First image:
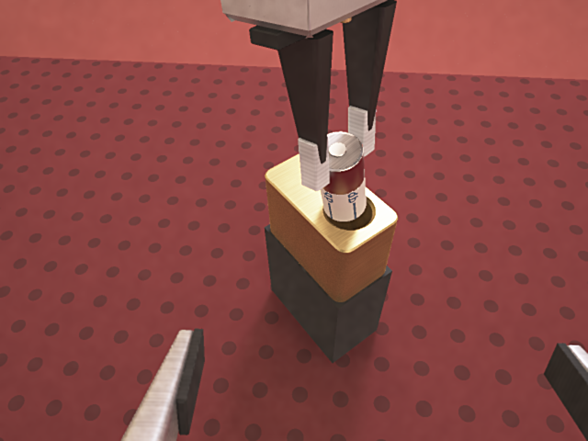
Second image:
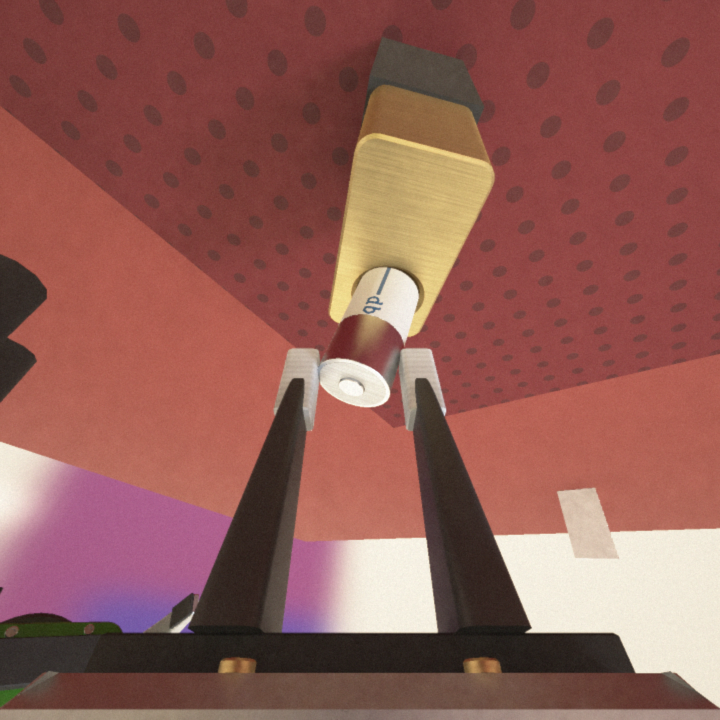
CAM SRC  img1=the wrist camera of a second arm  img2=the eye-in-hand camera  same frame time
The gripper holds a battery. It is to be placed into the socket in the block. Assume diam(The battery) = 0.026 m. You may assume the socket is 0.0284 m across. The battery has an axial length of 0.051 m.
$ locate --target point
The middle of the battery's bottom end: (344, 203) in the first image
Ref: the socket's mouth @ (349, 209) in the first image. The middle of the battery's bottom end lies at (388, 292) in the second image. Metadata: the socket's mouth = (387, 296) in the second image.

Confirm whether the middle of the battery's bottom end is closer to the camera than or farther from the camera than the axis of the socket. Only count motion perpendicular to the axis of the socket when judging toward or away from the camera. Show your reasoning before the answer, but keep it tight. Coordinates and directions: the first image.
The first image: tip at (344, 203), socket at (349, 209)
The second image: tip at (388, 292), socket at (387, 296)
Let g be the gap along the axis, d the offset away from the first image's camera, and s the offset to the right in the first image
s ≈ -3.3 mm
In the first image it looks 3.5 mm out along the axis: 0.66 g + 0.75 d + 0.01 s = 3.5
In the second image it looks -1.5 mm out along the axis: 0.65 g - 0.41 d + 0.64 s = -1.5
Solving: g = 2.5 mm, d = 2.5 mm
Final answer: Farther
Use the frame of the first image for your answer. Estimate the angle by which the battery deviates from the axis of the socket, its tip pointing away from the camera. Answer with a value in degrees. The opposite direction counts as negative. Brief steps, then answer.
If it were straight, the battery would be seen about 42° from end-on
It's seen about 33° from end-on
Its rear end leans 42 - 33 = 9° closer to the camera, so its tip points farther from the camera
Final answer: 9
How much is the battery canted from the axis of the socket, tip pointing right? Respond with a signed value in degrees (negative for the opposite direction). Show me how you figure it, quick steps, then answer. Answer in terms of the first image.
Tip at (344, 203)
50 mm back along its center line: (337, 150)
If it were straight, that would be at (350, 139)
The difference has a component of 11.5 px left
At about 1.94 px/mm, that's 11.5 / 1.94 = 5.9 mm
Its rear end leans asin(5.9 / 50) = 7° that way, so its tip points right
Final answer: 7
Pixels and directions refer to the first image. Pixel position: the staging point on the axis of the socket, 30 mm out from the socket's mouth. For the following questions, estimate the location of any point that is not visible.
(353, 174)
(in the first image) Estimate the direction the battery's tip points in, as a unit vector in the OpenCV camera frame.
[0.17, 0.50, 0.85]
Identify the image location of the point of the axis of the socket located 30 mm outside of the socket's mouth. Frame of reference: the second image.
(383, 347)
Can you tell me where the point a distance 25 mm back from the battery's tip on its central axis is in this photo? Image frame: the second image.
(372, 333)
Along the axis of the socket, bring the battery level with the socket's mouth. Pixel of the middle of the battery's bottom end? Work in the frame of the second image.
(388, 289)
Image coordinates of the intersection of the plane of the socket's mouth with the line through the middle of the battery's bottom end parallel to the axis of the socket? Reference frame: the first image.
(344, 206)
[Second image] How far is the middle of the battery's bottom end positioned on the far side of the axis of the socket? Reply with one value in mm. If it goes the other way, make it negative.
-4.1
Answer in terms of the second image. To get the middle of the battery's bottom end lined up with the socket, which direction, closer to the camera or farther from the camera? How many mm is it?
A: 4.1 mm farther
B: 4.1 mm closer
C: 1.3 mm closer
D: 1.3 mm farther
A
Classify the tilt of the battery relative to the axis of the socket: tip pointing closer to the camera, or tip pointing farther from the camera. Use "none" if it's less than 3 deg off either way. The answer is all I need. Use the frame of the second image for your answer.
none
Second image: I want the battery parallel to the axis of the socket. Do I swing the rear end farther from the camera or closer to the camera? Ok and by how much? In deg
1 deg farther
